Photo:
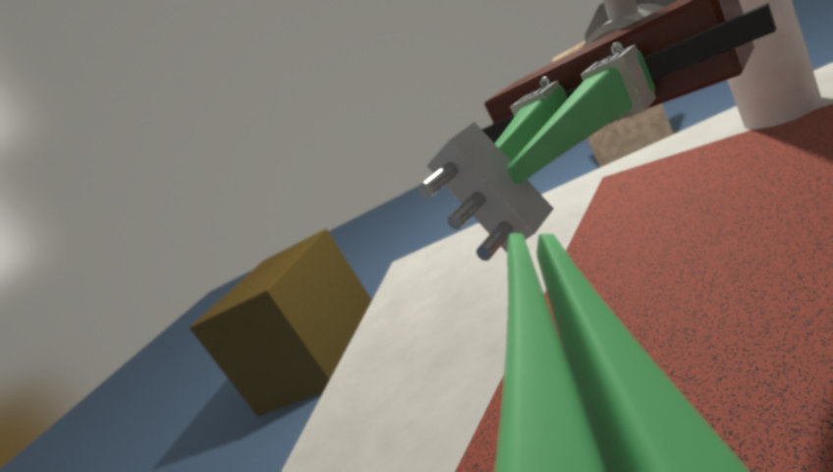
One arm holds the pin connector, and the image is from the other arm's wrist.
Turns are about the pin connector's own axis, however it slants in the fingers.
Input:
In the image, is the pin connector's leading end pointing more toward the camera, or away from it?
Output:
Toward
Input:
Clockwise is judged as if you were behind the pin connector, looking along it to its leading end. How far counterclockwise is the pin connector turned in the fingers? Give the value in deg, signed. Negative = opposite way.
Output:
-19
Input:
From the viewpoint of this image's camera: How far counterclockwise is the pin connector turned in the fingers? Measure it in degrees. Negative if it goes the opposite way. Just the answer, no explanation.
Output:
19
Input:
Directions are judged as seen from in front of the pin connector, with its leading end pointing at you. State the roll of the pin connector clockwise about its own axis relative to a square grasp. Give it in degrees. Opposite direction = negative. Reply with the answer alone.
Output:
-19
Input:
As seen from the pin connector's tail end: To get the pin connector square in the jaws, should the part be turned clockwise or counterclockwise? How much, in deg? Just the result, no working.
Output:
Counterclockwise, 19°
